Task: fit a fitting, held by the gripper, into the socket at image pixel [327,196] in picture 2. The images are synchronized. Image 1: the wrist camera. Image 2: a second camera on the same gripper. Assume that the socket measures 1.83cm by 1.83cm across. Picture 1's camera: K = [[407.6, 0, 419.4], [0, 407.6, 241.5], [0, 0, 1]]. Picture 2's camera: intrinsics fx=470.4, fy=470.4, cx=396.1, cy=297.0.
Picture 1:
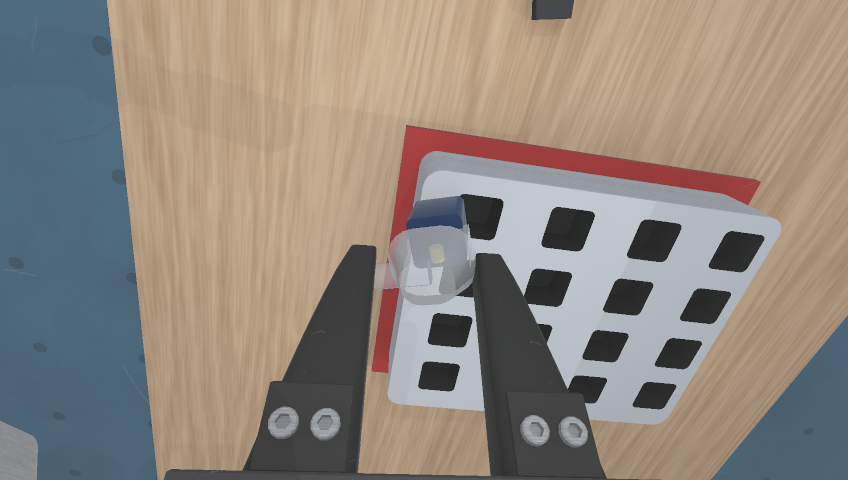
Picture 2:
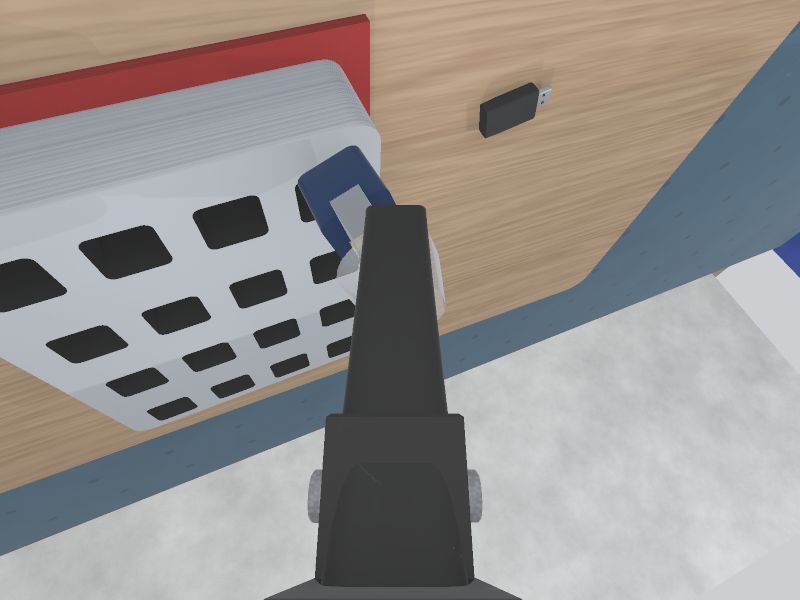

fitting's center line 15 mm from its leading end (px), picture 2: x=360, y=218
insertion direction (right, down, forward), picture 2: [-0.40, -0.81, 0.43]
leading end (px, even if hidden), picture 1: x=441, y=220
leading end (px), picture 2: x=339, y=183
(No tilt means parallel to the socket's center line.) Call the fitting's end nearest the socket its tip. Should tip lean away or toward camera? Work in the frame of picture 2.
toward
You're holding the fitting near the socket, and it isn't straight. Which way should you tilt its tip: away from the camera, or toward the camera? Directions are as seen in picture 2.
toward
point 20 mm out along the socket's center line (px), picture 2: x=351, y=247
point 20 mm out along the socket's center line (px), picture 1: x=486, y=240
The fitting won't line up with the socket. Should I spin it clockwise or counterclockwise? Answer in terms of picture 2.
Spin it 19° clockwise.
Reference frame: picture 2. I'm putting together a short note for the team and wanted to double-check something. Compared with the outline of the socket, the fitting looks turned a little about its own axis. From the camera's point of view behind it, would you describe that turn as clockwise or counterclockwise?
Counterclockwise
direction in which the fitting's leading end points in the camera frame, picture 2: [-0.41, -0.71, 0.57]
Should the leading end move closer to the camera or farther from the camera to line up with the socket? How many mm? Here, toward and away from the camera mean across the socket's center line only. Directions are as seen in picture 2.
farther, 15 mm
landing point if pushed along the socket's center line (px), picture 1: x=439, y=210
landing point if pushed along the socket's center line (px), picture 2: x=326, y=157
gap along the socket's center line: 10 mm
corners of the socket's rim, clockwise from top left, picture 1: x=459, y=192, x=505, y=199, x=493, y=241, x=450, y=235
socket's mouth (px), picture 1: x=477, y=217
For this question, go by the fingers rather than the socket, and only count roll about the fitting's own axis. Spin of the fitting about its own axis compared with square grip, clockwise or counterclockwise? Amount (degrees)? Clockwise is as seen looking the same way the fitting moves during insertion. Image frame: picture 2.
counterclockwise, 15 deg
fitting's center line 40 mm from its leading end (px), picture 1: x=429, y=272
